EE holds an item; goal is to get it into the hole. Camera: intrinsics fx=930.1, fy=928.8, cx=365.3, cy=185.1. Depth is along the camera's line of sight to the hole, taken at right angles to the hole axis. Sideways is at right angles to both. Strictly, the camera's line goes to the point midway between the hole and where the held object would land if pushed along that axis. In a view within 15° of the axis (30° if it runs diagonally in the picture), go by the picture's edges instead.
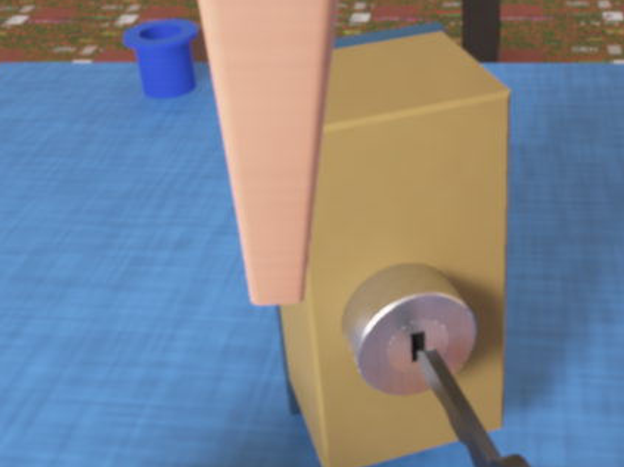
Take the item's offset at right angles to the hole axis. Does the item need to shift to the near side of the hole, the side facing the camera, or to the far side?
far
